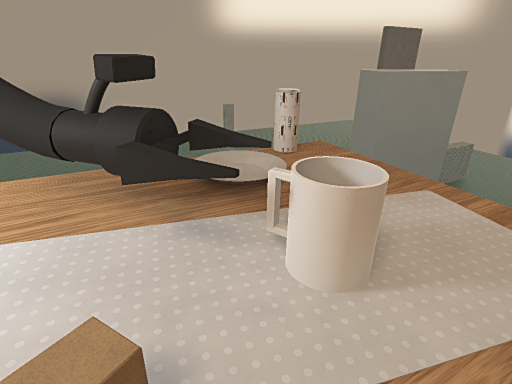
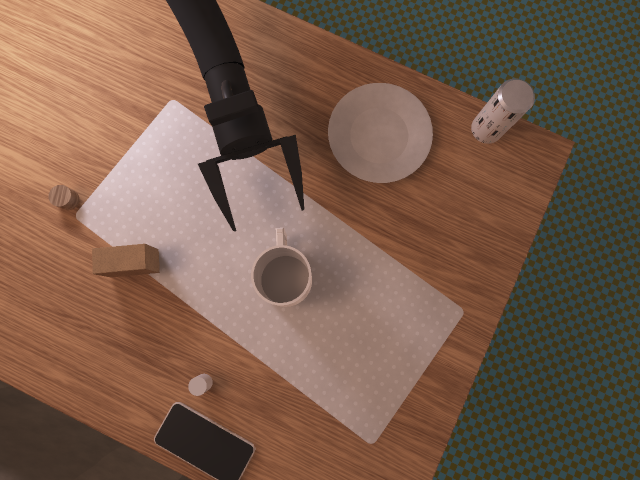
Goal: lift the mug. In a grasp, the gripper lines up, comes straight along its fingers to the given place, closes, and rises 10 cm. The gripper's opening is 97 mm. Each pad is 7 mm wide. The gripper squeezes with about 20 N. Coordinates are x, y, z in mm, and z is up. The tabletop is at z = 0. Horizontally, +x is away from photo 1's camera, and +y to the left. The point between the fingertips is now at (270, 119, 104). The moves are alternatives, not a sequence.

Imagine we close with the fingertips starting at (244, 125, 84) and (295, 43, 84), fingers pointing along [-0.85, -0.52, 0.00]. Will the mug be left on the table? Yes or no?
No

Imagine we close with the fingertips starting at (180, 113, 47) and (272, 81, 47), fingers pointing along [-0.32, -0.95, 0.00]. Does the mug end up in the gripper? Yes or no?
No

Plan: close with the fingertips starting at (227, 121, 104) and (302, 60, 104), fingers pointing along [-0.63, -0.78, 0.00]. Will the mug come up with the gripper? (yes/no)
no
